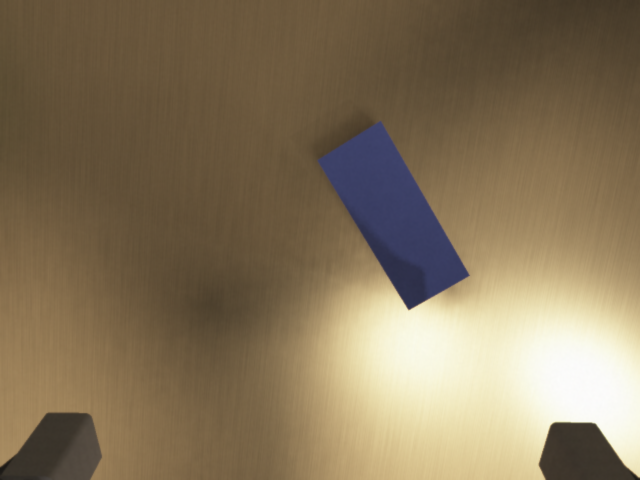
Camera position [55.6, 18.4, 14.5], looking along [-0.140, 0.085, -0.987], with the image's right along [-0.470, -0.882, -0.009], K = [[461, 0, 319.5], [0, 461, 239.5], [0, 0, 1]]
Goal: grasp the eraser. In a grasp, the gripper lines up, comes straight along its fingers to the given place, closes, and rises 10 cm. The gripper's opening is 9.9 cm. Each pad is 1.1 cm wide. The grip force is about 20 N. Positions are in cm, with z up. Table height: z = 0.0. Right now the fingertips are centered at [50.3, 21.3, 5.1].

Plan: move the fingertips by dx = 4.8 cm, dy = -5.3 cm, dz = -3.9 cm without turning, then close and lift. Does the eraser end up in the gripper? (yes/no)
no
